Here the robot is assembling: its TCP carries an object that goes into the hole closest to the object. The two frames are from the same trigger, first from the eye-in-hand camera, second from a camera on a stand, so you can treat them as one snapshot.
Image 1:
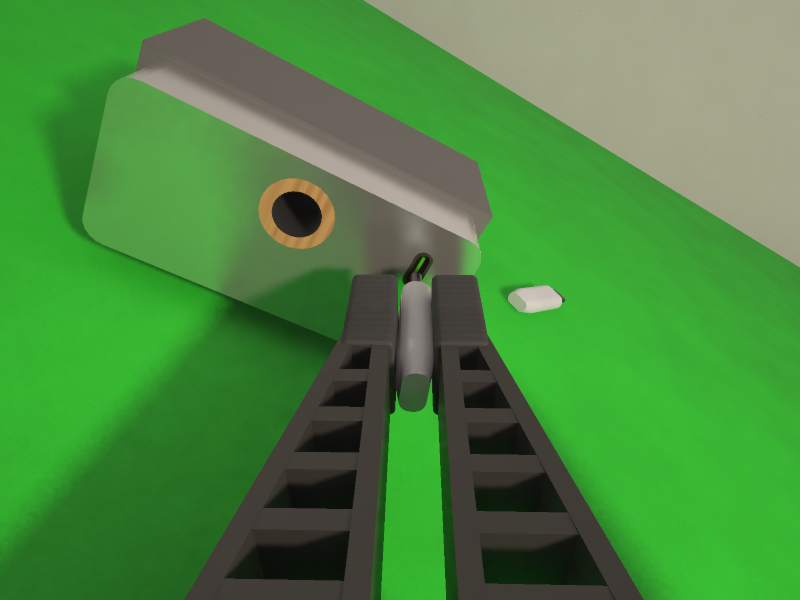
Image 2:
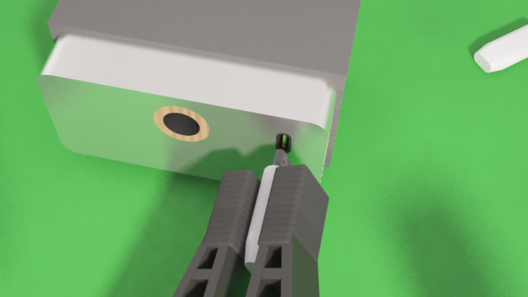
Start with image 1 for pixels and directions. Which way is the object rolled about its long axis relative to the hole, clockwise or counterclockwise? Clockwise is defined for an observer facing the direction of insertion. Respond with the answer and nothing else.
Counterclockwise

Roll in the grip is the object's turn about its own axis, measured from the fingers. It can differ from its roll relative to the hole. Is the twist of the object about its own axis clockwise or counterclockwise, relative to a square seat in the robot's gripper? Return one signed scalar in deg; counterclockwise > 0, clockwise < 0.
-8

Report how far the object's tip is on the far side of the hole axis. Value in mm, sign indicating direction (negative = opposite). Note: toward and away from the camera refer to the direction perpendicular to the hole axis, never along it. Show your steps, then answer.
Image 1: tip at (414, 286), hole at (417, 270)
Image 2: tip at (283, 156), hole at (283, 143)
Let g be the gap along the axis, d the offset away from image 1's camera, and s the offset to the right in image 1
s ≈ -0.7 mm
In image 1 it looks 3.8 mm out along the axis: 0.5 g + 0.87 d = 3.8
In image 2 it looks 3.7 mm out along the axis: 0.83 g + 0.46 d - 0.31 s = 3.7
Solving: g = 2.6 mm, d = 2.9 mm
Answer: 2.9

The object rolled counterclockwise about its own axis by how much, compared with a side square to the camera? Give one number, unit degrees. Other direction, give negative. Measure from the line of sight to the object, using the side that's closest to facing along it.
-8

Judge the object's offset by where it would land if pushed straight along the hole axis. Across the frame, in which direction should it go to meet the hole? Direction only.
right

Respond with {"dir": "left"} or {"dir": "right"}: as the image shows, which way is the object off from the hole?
{"dir": "left"}

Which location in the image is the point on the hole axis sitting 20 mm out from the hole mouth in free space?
(417, 318)

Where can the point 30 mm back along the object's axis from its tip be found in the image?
(414, 368)

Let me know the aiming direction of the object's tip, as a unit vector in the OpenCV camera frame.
[0.02, -0.55, 0.84]

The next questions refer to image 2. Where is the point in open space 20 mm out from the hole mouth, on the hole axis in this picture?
(269, 201)

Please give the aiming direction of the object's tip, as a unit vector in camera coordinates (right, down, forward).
[0.21, -0.82, 0.54]

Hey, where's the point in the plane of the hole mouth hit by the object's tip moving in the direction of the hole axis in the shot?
(285, 149)

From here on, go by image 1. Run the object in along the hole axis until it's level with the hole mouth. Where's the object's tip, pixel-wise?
(414, 280)
